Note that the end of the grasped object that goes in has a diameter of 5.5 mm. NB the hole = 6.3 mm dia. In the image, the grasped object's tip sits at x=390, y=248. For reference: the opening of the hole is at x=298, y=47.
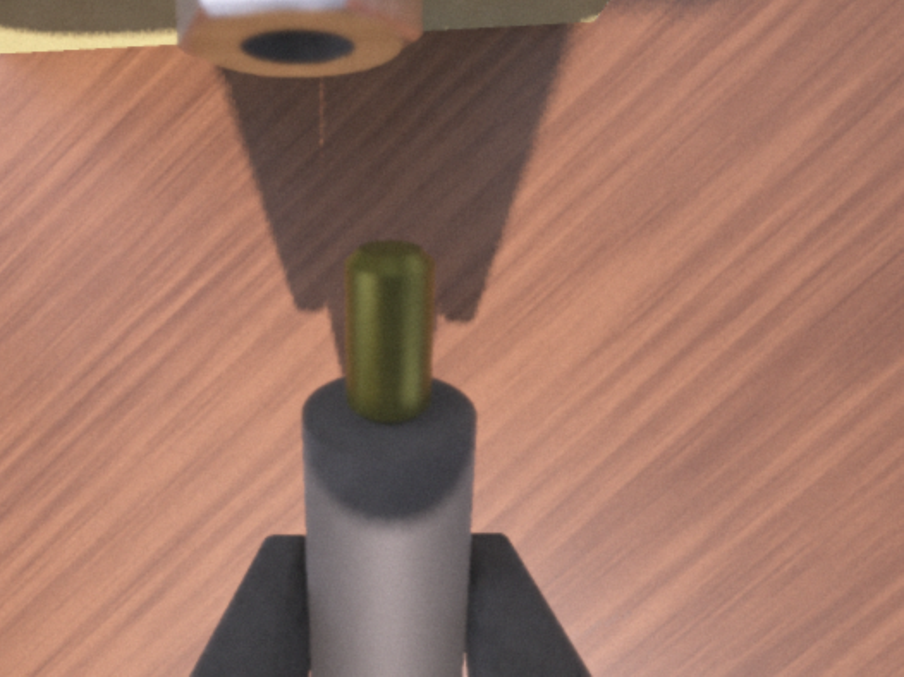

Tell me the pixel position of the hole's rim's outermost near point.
x=293, y=27

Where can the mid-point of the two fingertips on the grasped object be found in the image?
x=385, y=565

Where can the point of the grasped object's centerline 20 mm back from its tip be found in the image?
x=387, y=524

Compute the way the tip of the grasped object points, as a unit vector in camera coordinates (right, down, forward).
[-0.01, -0.95, -0.31]

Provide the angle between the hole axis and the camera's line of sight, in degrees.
73

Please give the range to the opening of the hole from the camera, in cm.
3.8 cm

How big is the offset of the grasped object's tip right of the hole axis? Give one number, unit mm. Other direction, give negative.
5.0

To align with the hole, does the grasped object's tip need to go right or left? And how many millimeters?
5.0 mm left

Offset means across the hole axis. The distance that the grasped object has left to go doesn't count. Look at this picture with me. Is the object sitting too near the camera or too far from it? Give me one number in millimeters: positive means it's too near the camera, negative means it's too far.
-3.6 mm

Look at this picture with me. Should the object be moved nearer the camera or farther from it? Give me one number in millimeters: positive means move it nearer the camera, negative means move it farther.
+3.6 mm

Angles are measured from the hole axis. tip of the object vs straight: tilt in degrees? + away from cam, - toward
-17°
